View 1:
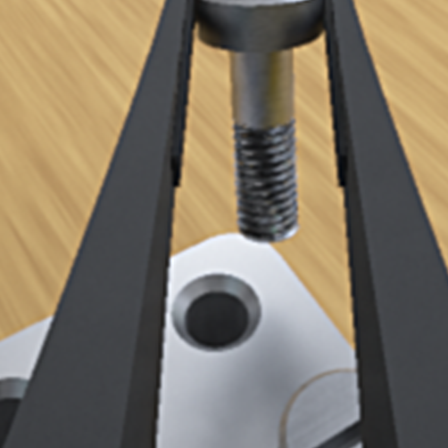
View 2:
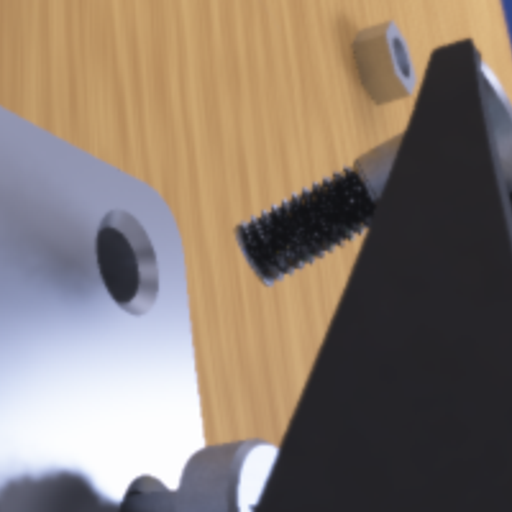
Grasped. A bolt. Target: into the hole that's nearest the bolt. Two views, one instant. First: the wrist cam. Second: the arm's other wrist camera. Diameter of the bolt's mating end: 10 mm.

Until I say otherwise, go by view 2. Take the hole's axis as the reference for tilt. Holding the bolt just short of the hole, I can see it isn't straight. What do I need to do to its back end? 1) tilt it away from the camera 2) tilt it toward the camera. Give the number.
2
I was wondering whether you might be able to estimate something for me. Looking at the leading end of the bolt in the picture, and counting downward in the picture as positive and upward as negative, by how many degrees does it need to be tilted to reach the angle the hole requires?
-14°
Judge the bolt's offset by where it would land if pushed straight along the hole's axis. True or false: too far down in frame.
True
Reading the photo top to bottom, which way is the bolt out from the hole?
Toward the bottom
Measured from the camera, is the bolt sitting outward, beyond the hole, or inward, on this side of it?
Outward
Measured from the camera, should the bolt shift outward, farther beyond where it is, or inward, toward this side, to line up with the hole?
Inward
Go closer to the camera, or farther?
Closer.
